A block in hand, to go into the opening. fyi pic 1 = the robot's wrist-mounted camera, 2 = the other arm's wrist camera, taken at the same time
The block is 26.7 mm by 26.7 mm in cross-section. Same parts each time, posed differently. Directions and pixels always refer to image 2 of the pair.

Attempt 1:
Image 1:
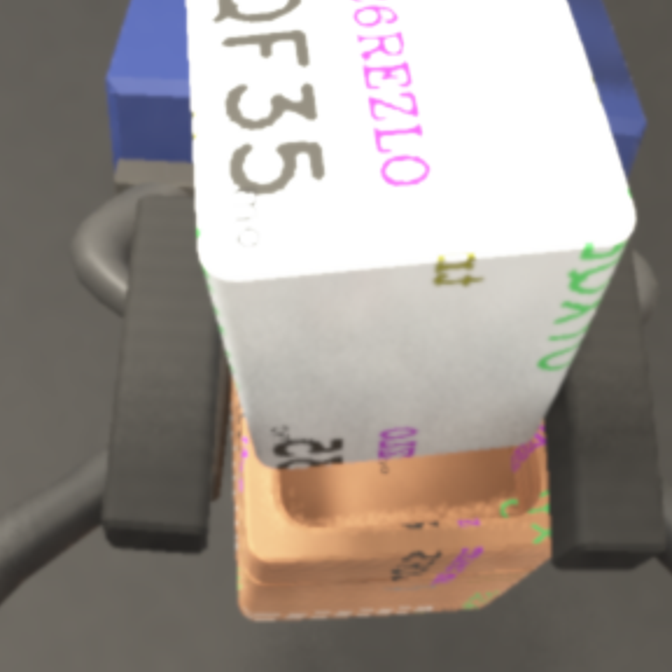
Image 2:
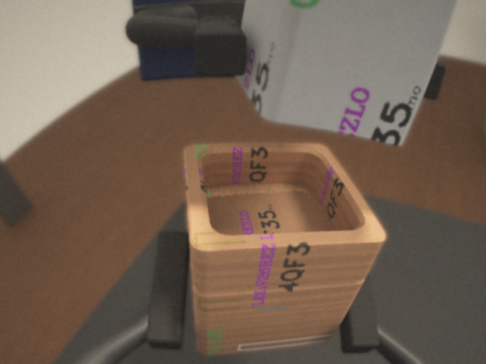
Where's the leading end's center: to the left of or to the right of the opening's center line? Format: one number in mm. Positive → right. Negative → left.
5
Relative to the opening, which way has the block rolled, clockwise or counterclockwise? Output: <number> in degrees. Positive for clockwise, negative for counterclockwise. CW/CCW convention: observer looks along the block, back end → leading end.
-1
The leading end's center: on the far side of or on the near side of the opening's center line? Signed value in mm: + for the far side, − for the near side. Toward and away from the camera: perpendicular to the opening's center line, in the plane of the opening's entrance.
2
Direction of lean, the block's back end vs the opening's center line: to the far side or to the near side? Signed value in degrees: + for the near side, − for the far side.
-2
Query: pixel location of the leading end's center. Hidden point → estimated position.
(313, 103)
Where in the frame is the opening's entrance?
(275, 182)

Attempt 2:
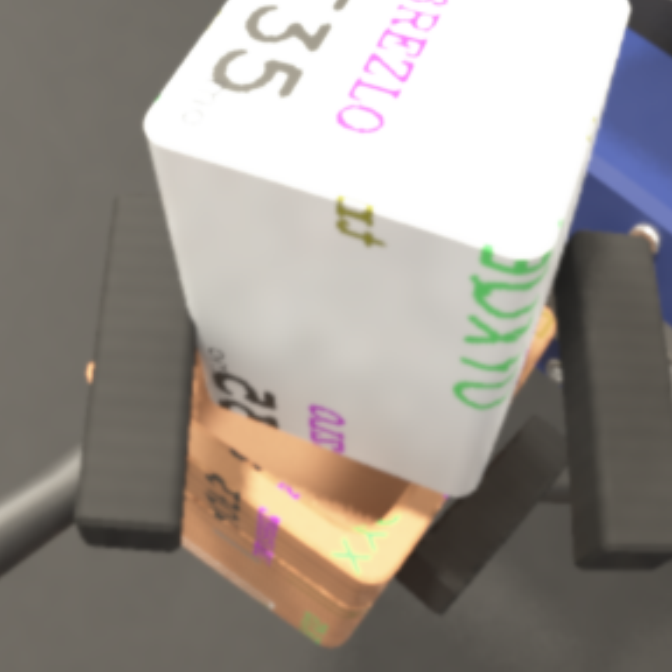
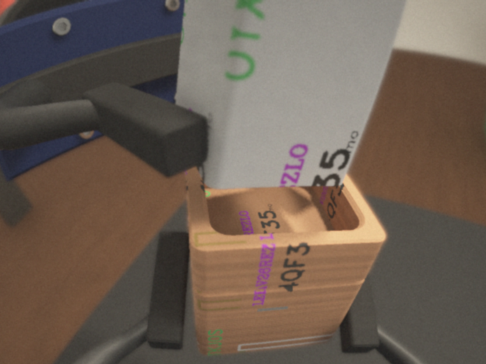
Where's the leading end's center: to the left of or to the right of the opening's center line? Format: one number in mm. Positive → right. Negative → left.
-5
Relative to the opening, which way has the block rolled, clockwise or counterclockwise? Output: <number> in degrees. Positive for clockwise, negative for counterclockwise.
-11
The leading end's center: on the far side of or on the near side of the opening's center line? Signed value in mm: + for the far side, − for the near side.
-2
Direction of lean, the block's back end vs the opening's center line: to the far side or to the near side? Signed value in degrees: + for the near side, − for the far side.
-2
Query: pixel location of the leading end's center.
(254, 148)
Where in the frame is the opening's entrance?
(275, 182)

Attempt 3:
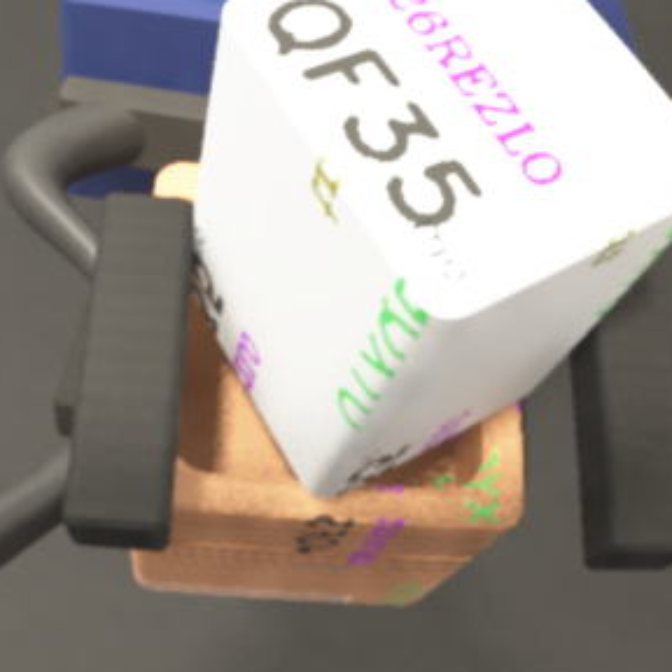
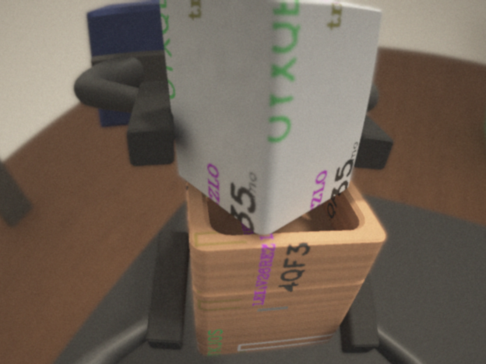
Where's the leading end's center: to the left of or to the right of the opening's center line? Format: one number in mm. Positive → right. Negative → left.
-3
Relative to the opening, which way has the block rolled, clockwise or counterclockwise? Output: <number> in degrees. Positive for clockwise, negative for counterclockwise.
-32
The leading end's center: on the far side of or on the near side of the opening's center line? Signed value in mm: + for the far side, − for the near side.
-1
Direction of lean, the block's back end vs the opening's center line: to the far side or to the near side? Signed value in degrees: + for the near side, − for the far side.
1
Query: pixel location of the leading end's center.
(264, 177)
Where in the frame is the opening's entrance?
(275, 182)

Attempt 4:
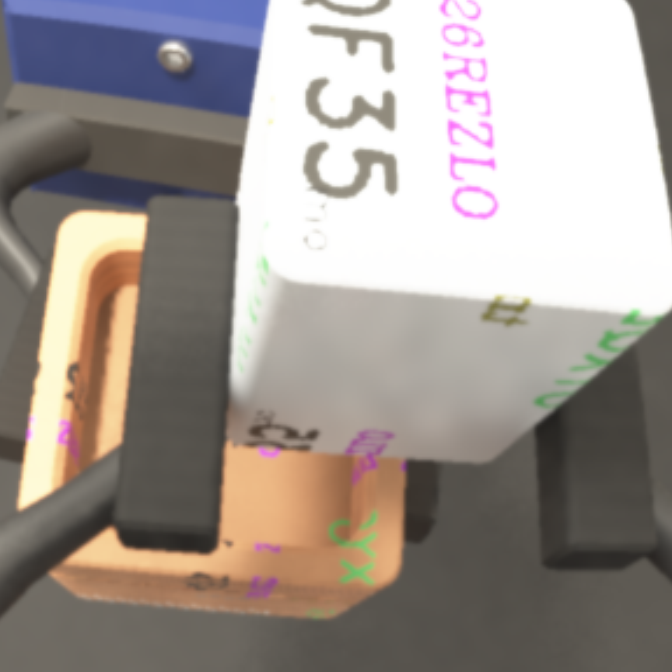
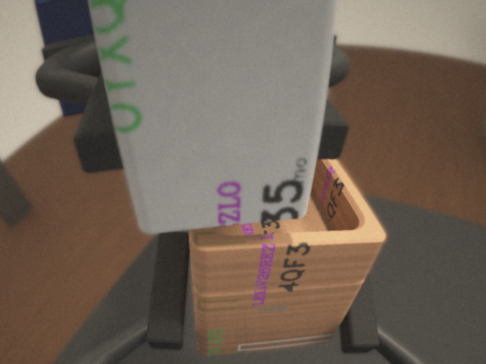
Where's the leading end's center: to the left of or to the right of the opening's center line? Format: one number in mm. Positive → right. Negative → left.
-12
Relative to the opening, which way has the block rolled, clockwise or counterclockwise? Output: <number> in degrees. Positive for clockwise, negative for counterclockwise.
-1
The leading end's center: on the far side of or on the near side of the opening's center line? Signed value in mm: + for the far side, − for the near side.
-9
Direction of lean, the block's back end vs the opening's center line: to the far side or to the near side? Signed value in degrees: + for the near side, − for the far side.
2
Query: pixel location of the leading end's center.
(215, 177)
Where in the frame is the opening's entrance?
(275, 182)

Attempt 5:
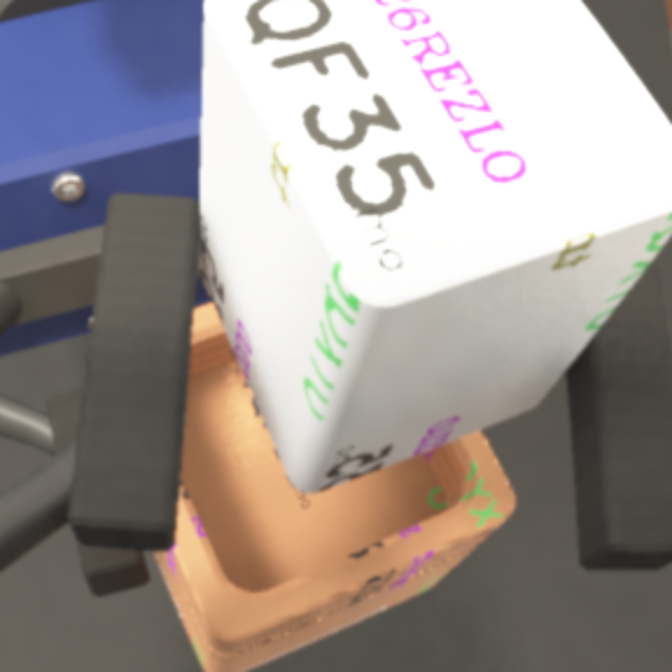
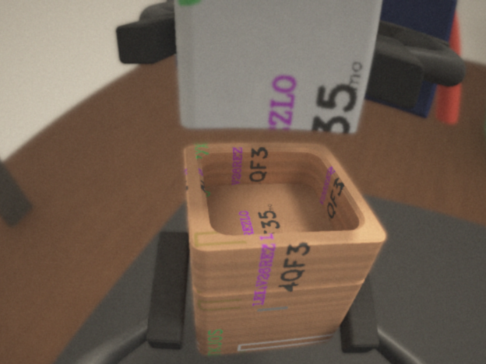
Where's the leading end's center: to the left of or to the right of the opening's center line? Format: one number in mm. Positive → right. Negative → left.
-5
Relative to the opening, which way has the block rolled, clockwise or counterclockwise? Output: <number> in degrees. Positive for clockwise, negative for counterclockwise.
2
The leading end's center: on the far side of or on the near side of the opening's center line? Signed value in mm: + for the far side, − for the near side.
-3
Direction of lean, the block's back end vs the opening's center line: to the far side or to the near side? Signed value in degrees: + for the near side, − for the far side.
0
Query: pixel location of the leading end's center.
(259, 98)
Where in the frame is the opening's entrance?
(275, 182)
